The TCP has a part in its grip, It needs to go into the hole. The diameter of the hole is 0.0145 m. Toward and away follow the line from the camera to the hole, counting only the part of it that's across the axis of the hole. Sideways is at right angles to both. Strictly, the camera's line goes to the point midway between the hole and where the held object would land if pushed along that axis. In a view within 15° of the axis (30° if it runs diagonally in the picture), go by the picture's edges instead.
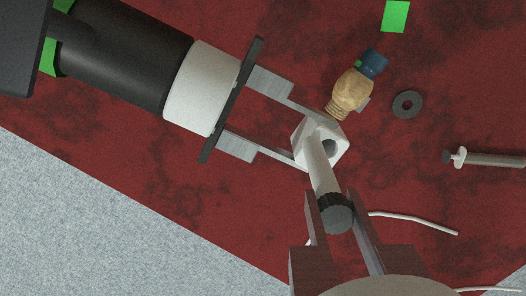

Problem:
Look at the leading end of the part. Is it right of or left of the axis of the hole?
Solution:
left
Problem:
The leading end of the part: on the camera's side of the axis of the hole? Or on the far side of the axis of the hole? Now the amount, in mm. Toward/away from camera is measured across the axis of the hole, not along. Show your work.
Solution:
Tip at [311, 144], hole at [327, 149]
Gap along the axis ≈ 2.4 mm
Pushed straight in, it lands at [310, 142]
Its miss has a component of 11.8 px towards the camera
Scale that way ≈ 1.33 px/mm
Offset = 11.8 / 1.33 = 8.9 mm
Final answer: 8.9 mm to the camera's side
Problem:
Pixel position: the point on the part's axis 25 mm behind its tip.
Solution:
[317, 161]
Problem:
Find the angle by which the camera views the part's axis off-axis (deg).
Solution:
26
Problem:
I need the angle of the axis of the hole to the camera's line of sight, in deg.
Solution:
28
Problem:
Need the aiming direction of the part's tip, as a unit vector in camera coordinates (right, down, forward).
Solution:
[-0.01, -0.43, 0.90]
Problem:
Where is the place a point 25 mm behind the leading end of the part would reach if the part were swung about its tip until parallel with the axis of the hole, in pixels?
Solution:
[317, 161]
